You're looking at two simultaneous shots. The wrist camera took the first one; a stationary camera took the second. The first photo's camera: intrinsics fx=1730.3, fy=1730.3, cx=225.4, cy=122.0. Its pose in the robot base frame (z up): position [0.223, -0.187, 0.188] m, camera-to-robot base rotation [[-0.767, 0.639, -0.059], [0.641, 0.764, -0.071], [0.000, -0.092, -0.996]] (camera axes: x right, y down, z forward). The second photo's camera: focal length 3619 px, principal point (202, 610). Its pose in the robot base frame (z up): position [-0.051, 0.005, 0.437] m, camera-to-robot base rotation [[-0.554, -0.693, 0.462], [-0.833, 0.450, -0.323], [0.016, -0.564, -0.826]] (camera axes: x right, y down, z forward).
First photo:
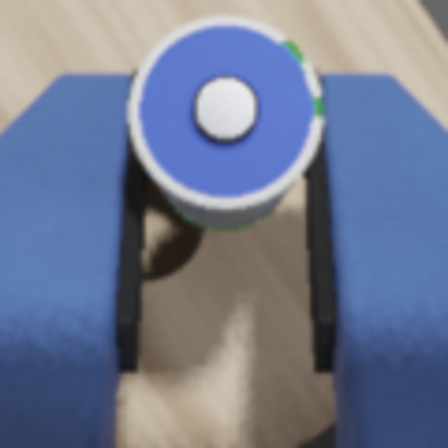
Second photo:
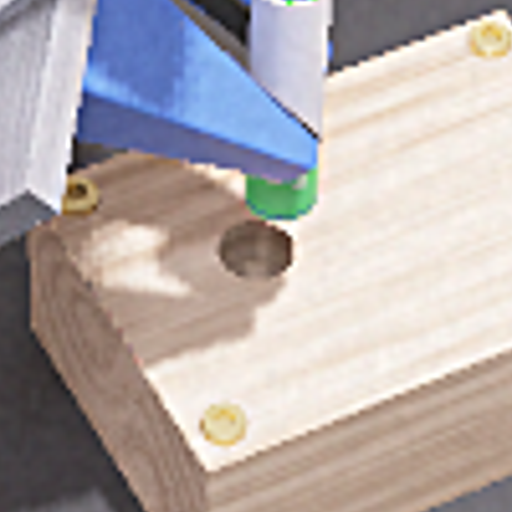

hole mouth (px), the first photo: (143, 219)
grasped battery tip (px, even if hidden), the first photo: (225, 165)
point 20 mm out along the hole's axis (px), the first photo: (131, 210)
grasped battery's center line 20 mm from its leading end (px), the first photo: (225, 145)
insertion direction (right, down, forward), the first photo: [0.00, 0.09, 1.00]
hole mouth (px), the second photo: (256, 249)
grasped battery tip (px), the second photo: (280, 195)
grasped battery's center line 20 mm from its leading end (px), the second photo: (285, 98)
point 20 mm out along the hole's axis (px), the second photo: (260, 158)
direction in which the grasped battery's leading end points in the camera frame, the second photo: [-0.02, 0.56, 0.83]
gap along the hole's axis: 21 mm
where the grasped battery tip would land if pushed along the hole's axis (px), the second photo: (275, 291)
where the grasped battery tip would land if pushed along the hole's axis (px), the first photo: (225, 181)
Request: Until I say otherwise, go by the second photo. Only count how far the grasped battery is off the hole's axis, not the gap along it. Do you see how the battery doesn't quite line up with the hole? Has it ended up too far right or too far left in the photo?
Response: It's ended up too far right.
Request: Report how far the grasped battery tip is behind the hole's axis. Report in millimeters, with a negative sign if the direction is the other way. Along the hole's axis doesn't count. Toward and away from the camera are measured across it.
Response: -8
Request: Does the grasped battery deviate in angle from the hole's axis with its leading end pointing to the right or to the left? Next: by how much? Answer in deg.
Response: 0°
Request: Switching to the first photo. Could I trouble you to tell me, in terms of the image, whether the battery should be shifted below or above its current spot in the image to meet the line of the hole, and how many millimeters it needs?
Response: Below, 4 mm
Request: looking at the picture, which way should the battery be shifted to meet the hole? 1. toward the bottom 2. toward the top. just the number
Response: 1
